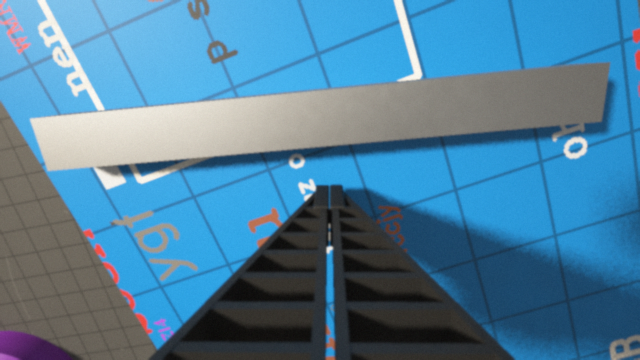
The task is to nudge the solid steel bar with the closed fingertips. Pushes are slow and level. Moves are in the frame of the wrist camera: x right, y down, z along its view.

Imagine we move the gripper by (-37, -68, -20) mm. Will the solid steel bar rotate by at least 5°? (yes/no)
yes

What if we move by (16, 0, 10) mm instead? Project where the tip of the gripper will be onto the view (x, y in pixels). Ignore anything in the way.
(358, 200)

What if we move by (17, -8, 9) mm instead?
(360, 186)
